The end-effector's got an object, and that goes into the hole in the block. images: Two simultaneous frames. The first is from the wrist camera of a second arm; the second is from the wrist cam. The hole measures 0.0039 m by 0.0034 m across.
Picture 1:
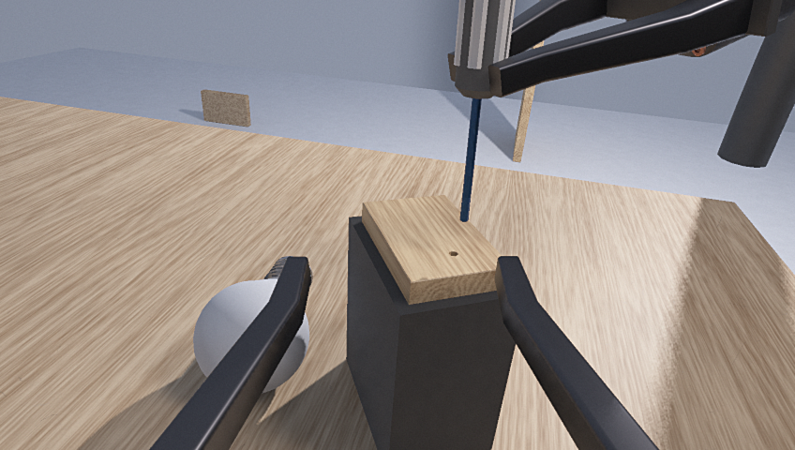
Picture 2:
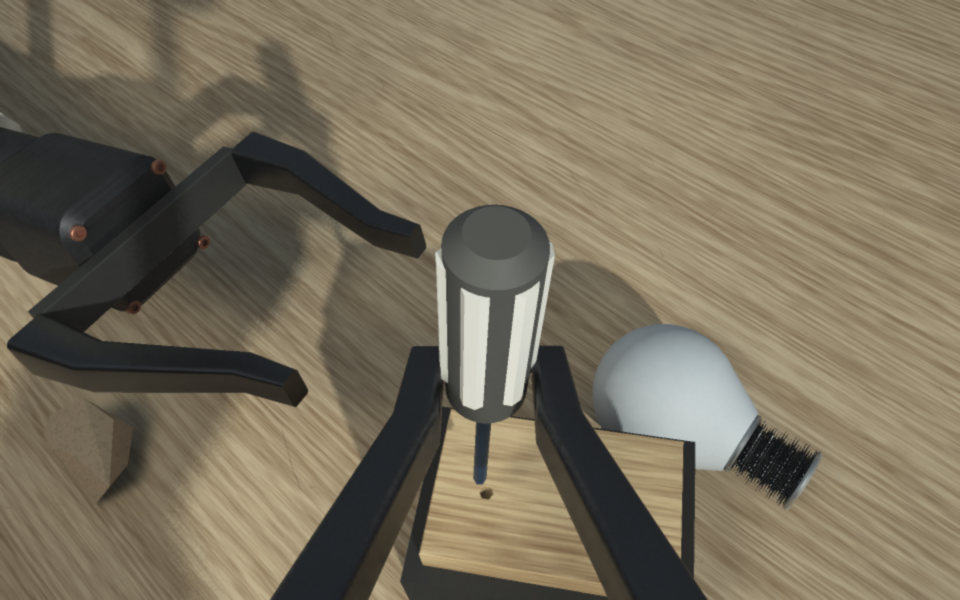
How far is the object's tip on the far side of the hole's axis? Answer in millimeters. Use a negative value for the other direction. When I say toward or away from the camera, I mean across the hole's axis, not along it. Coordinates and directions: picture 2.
-1.9

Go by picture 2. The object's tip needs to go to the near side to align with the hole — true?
No

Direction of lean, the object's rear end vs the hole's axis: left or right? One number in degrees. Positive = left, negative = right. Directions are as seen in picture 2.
-3.9

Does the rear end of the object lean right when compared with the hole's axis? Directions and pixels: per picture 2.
Yes

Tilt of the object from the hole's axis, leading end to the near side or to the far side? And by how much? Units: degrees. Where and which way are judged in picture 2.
Far side, 1.2°

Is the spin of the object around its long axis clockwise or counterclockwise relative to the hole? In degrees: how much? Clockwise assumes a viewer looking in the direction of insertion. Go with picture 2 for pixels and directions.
Counterclockwise, 9.8°

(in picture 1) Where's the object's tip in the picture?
(464,220)

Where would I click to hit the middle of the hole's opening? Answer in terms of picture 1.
(453,253)

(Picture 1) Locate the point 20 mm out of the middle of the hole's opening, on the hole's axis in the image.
(459,208)

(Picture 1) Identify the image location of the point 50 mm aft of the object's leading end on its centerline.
(478,86)

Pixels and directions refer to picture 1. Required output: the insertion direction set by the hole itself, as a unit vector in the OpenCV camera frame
[-0.06, 0.88, 0.48]

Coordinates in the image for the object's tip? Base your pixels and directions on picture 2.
(479,479)

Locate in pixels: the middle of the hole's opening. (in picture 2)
(486,492)

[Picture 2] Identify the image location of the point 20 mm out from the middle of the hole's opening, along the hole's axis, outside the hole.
(483,463)

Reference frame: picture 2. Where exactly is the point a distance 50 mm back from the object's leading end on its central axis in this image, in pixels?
(486,385)

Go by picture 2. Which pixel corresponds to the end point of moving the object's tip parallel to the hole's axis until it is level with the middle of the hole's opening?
(482,500)

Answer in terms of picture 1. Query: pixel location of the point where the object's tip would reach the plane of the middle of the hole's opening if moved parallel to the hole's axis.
(459,253)

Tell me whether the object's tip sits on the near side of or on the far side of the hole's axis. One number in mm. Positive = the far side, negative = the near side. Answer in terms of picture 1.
0.4
